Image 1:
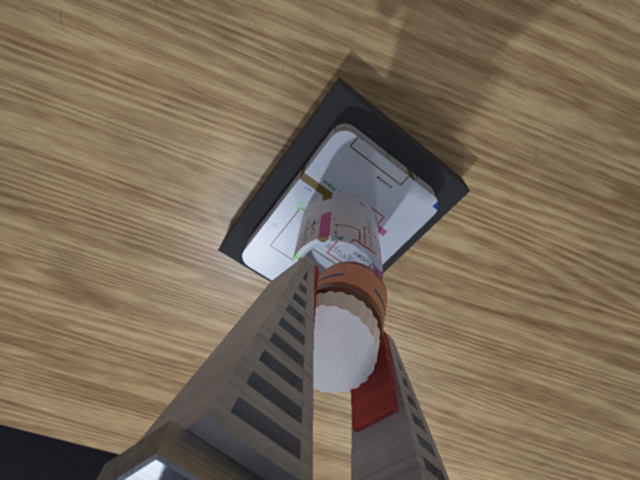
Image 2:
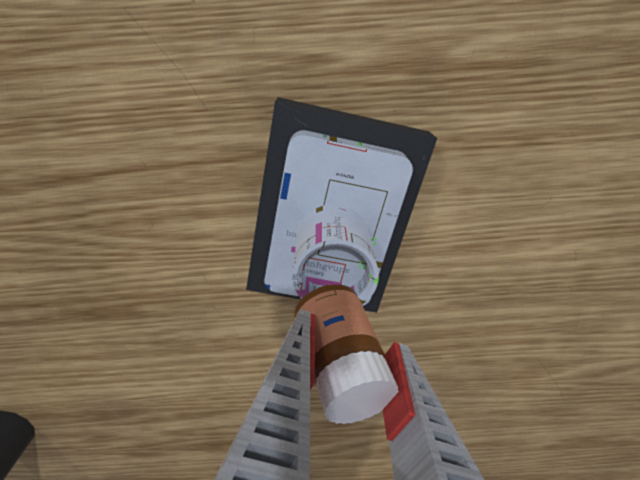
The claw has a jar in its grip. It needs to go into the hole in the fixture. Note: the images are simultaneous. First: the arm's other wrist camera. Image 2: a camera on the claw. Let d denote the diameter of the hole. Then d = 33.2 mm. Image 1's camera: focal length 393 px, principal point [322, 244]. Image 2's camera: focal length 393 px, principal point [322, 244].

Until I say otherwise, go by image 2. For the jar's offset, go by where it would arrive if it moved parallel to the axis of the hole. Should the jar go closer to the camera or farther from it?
Closer
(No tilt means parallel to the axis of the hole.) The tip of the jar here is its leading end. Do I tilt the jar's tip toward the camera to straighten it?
No.
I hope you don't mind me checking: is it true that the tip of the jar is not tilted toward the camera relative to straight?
No
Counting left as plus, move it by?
-5.3 mm
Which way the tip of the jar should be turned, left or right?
It should be turned to the right.
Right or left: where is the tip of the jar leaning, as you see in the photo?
left
